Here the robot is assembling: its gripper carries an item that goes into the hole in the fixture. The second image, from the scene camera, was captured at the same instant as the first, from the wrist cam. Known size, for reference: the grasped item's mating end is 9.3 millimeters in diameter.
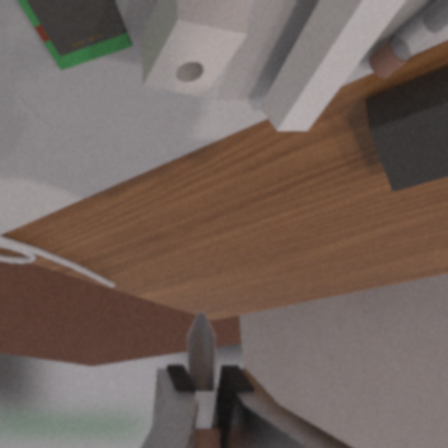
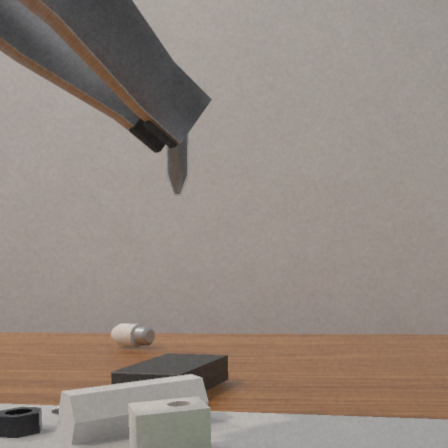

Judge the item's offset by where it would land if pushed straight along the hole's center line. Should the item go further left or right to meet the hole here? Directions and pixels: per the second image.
left
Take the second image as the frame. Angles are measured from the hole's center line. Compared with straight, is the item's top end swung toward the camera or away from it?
The top end is swung toward the camera.
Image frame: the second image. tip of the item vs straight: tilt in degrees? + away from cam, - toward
+2°
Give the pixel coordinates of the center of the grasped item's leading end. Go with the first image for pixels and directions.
[201, 311]
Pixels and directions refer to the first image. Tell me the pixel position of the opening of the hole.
[189, 72]
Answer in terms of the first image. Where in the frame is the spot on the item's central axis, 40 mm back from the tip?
[201, 436]
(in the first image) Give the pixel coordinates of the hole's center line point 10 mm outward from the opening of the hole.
[191, 96]
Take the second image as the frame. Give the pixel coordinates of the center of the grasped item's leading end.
[177, 196]
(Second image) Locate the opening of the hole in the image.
[178, 403]
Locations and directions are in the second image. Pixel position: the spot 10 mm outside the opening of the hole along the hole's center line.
[177, 380]
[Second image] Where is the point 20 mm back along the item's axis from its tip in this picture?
[177, 147]
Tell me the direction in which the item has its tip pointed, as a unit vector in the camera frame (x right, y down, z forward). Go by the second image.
[-0.04, 0.99, 0.11]
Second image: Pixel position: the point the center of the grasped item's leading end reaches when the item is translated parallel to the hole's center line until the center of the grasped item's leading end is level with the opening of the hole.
[183, 403]
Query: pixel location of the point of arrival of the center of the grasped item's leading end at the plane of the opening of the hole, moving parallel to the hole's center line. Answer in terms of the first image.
[188, 76]
